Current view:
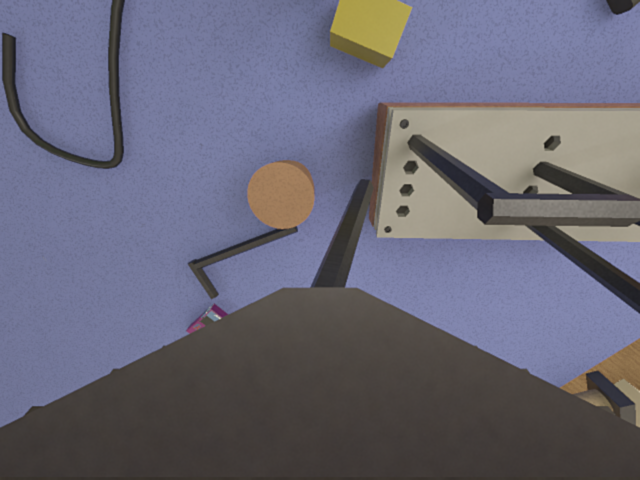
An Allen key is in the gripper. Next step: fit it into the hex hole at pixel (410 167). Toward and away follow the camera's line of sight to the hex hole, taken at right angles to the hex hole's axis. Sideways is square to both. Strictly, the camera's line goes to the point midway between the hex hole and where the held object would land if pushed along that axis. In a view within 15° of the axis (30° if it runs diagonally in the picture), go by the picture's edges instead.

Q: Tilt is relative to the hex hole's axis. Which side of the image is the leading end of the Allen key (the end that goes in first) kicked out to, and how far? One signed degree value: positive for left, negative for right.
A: -11°
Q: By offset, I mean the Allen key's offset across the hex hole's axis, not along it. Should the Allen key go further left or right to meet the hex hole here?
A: right
